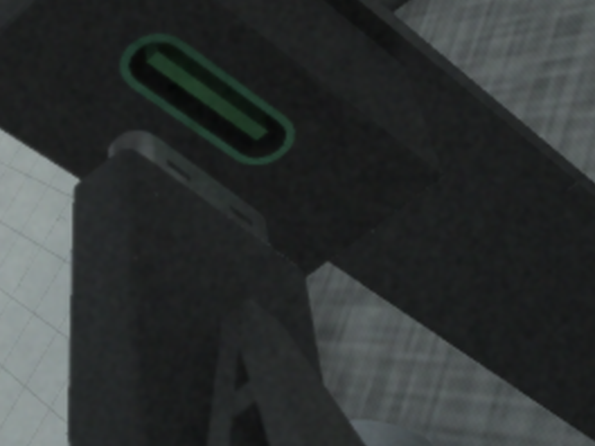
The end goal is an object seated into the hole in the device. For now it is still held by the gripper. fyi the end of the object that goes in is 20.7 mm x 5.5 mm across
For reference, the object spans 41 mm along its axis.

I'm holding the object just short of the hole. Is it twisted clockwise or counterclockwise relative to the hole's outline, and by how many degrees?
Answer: Clockwise, 2 degrees.
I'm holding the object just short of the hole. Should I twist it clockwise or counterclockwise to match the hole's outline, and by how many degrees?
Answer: Counterclockwise, 2 degrees.
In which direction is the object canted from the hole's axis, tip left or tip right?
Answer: Right
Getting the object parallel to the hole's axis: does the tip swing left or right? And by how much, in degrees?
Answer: 2° left
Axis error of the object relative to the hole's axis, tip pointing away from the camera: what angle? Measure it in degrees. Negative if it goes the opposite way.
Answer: -1
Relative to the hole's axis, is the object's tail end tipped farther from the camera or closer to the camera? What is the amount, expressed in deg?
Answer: 1° farther
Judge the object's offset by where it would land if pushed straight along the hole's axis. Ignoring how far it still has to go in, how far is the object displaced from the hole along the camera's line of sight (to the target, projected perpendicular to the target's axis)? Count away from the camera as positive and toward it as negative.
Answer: +4 mm
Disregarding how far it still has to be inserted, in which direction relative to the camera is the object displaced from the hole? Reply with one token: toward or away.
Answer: away
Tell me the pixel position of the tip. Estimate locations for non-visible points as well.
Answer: (189, 188)
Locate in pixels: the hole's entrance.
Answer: (209, 101)
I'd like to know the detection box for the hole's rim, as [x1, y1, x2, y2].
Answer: [130, 41, 285, 158]
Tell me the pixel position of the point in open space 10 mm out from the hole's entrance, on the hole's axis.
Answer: (219, 163)
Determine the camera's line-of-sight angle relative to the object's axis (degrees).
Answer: 43
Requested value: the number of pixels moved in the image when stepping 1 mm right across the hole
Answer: 9.4
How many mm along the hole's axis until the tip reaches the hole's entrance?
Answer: 8 mm
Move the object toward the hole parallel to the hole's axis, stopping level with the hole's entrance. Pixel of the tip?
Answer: (182, 137)
